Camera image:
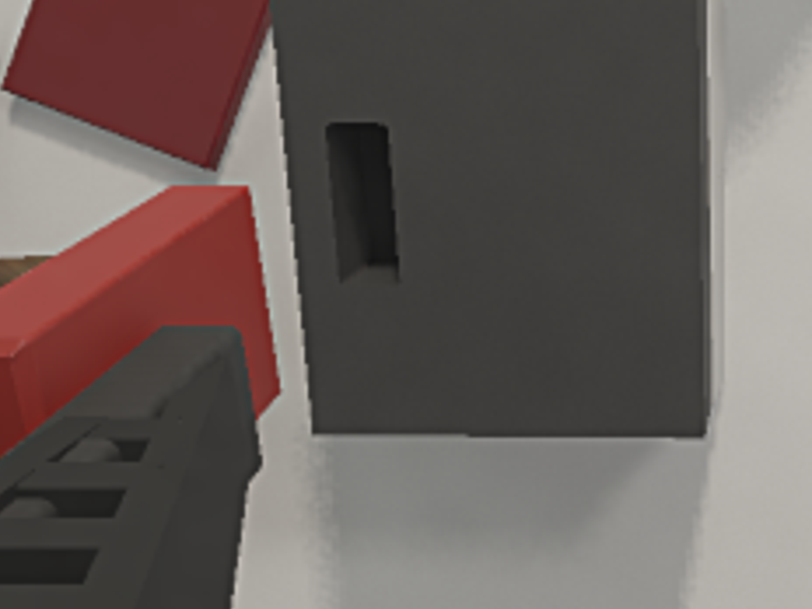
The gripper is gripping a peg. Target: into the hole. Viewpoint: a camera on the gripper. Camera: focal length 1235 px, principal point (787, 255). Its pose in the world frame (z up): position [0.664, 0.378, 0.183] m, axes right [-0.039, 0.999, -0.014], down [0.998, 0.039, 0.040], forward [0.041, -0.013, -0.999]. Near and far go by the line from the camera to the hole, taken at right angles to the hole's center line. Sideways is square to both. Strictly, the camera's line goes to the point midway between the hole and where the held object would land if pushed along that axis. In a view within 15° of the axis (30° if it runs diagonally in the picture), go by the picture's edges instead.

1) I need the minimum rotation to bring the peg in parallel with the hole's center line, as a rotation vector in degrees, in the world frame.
[1, -5, 0]
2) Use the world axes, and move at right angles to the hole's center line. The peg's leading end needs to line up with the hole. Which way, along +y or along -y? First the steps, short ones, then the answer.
Move toward the bottom of the picture ≈ -0.3 mm, along [0.82, 0.54, -0.18]
Move to the far side ≈ 3.9 mm, along [0.53, -0.84, -0.11]
y: -0.3 × 0.54 + 3.9 × -0.84 = -3.4 mm
Answer: -y
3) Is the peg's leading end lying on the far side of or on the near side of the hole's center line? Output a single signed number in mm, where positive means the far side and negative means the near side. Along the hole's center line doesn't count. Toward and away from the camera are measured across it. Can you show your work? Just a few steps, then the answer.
Tip at (230, 290), hole at (363, 206)
Gap along the axis ≈ 46.7 mm
Pushed straight in, it lands at (388, 194)
Its miss has a component of 27.5 px to the near side
Scale that way ≈ 7.1 px/mm
Offset = 27.5 / 7.1 = 3.9 mm
Answer: -3.9
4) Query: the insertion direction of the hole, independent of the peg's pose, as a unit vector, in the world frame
[-0.21, -0.01, -0.98]
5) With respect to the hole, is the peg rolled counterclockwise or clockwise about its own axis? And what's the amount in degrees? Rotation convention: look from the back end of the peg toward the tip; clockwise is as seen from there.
0 deg
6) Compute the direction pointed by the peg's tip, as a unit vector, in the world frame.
[-0.30, -0.03, -0.95]
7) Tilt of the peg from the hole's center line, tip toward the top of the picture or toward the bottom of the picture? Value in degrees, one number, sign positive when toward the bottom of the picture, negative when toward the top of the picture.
-5
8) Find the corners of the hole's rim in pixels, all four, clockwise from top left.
(324, 123), (387, 123), (400, 287), (339, 286)
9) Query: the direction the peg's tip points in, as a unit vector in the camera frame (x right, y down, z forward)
[0.00, -0.34, 0.94]
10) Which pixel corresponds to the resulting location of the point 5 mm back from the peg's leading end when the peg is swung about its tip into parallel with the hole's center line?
(206, 304)
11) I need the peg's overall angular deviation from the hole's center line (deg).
5
